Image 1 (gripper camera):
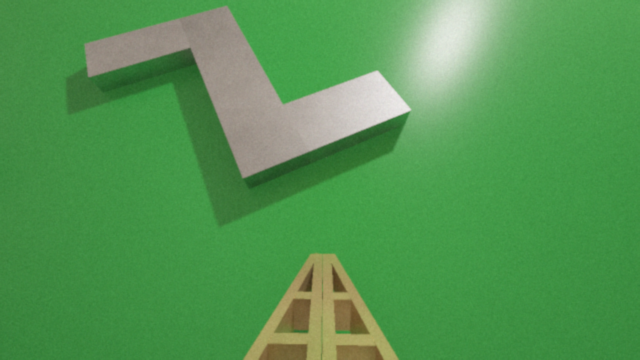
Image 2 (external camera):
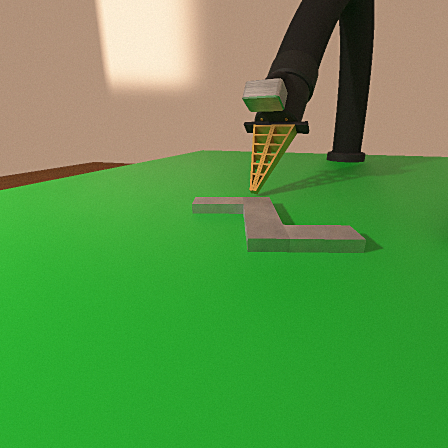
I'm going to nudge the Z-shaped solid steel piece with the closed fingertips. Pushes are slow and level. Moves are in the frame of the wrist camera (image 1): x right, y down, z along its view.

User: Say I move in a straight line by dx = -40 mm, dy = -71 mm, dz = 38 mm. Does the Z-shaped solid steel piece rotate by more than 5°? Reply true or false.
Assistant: false

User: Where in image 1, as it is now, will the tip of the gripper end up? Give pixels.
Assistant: (243, 97)

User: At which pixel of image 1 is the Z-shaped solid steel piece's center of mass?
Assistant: (236, 81)

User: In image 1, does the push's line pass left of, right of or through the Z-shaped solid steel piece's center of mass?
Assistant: Through it

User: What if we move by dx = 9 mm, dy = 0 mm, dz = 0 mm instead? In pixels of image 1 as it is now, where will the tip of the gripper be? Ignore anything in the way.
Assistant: (347, 263)

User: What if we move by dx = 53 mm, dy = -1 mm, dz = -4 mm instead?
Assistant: (478, 263)
